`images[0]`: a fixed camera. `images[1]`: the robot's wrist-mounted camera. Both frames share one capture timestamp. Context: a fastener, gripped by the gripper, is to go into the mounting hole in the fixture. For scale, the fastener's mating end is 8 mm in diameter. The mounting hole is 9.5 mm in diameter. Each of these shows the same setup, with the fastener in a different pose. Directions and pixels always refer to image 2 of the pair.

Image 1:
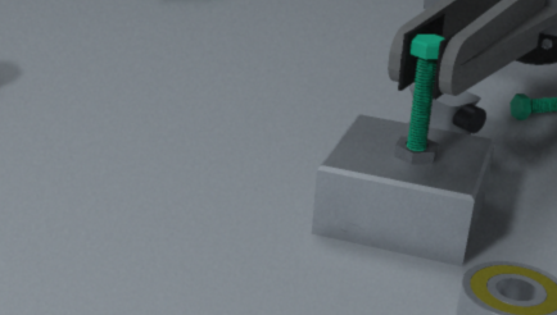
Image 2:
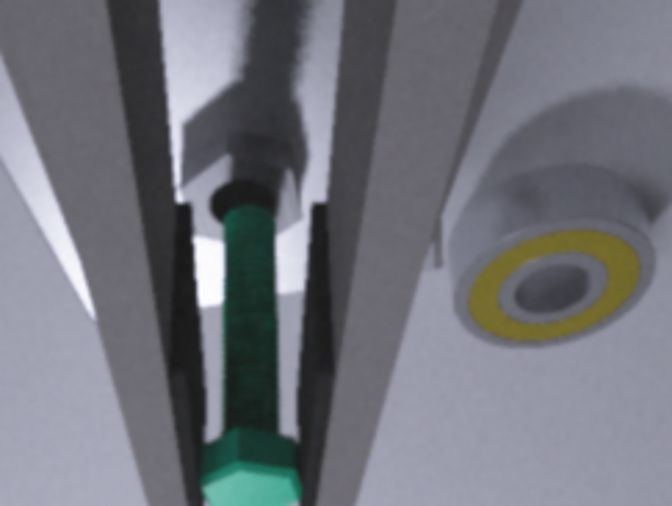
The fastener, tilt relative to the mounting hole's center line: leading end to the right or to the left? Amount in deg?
1° right

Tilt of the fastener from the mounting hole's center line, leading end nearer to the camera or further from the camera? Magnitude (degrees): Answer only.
1° nearer

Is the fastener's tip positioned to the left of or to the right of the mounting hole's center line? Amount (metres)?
0.001 m right
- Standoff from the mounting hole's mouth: 0.000 m

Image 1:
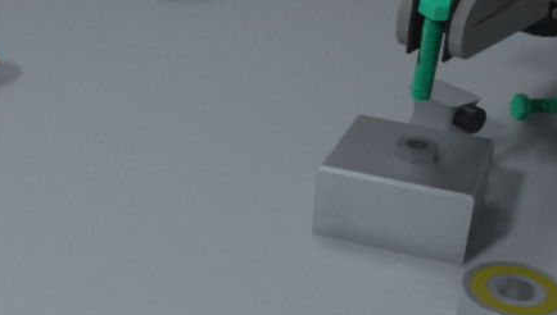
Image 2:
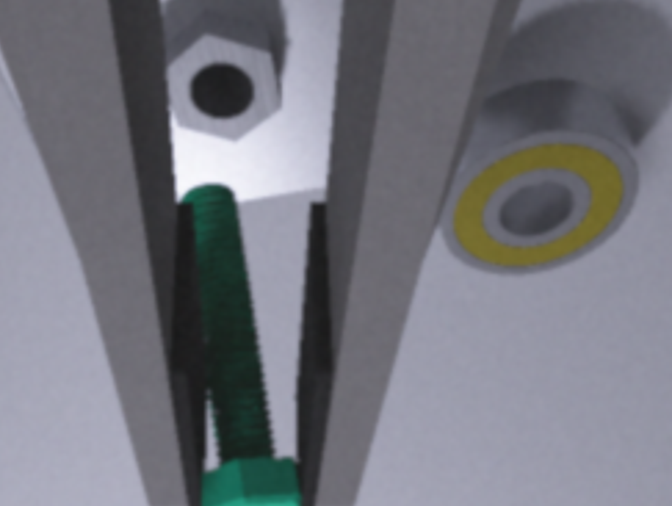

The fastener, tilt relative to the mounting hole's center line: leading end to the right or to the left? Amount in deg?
9° left

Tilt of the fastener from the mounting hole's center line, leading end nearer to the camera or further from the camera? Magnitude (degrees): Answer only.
15° nearer

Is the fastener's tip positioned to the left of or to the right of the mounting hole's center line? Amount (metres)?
0.002 m left
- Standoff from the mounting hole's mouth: 0.020 m

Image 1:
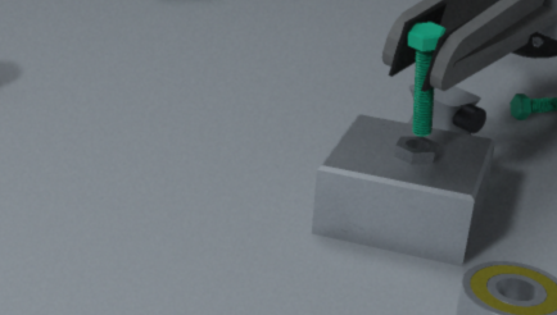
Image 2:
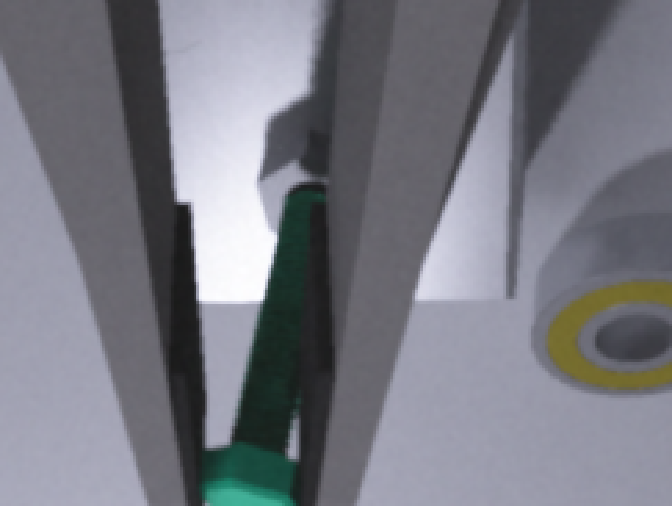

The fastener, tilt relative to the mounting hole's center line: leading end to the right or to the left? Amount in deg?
0°

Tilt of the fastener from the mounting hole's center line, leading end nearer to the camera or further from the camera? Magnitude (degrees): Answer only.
10° nearer
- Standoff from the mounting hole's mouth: 0.004 m

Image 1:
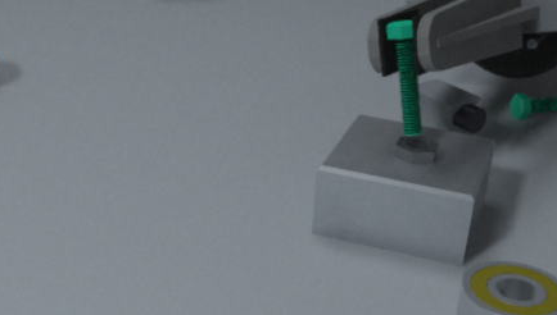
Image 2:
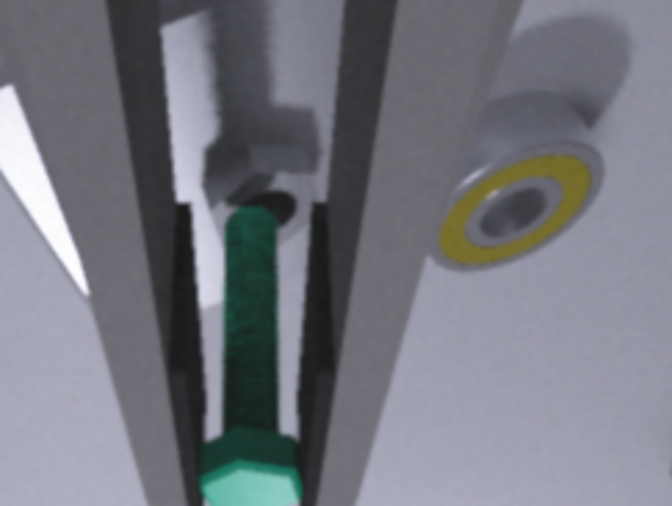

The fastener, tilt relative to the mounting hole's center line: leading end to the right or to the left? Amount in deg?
13° right

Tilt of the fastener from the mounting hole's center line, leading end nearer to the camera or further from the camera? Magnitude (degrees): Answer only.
9° further

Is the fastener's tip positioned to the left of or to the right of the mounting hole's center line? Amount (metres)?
0.003 m left
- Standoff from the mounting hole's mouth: 0.003 m

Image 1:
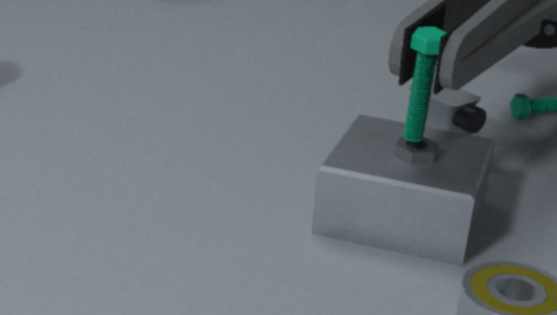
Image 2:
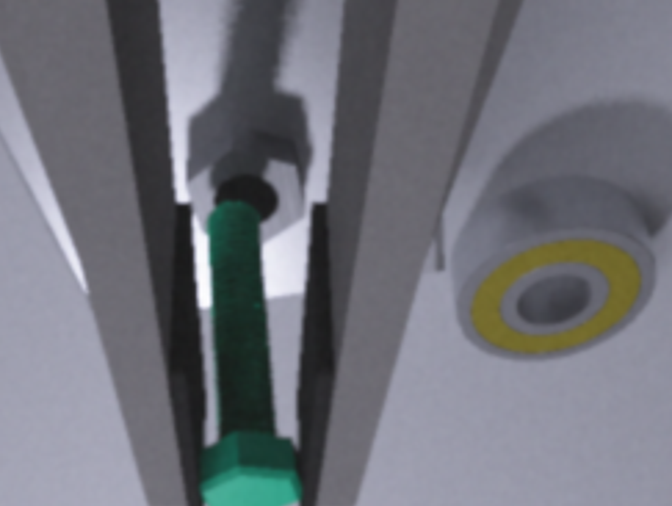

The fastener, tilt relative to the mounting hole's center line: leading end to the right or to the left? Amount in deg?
4° left

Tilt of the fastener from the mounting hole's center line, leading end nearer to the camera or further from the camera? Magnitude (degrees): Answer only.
5° nearer

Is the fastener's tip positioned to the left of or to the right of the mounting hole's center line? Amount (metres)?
0.002 m left
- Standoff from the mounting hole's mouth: 0.003 m
